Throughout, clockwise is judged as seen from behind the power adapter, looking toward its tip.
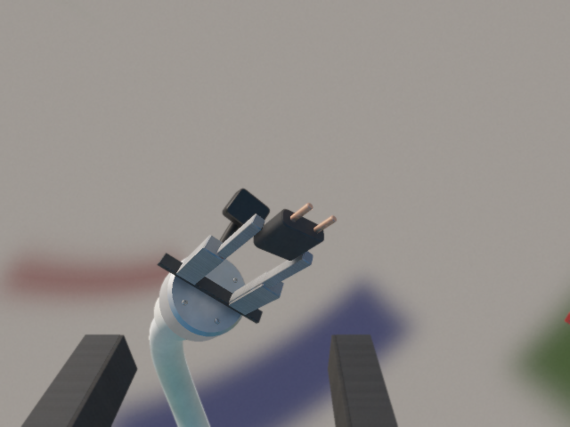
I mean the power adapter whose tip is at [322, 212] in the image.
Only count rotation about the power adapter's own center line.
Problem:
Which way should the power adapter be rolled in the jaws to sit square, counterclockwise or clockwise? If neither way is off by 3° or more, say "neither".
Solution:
counterclockwise

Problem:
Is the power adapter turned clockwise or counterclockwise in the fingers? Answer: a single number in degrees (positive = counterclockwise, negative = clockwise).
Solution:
-14
